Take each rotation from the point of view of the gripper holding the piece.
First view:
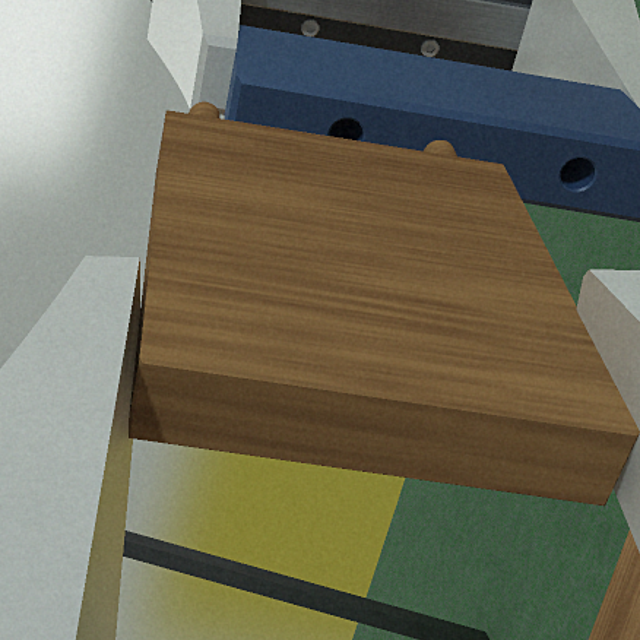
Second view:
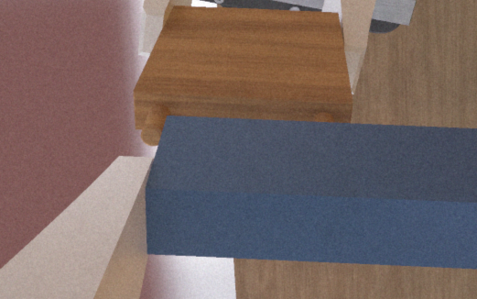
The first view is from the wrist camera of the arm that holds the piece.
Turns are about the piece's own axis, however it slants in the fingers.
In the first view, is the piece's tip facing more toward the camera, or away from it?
away
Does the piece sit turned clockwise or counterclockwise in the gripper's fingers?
clockwise
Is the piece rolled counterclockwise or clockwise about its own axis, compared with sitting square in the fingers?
clockwise
